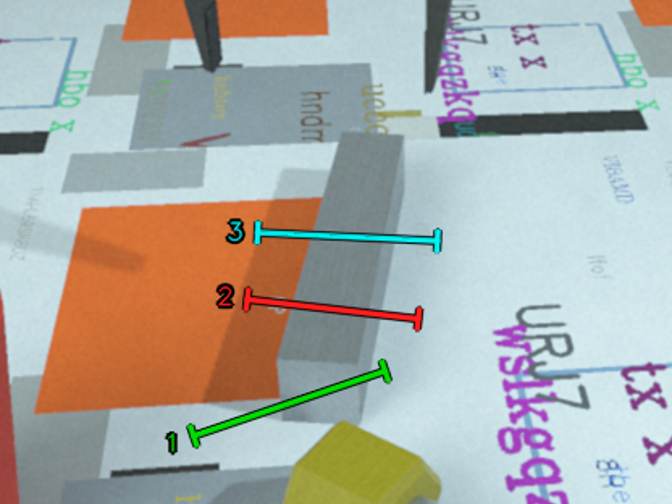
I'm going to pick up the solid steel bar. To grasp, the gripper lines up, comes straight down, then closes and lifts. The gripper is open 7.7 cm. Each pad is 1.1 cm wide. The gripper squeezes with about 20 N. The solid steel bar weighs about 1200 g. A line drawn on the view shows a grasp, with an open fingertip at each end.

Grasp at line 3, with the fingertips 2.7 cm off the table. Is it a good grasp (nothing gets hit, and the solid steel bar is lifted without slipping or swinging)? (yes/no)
yes
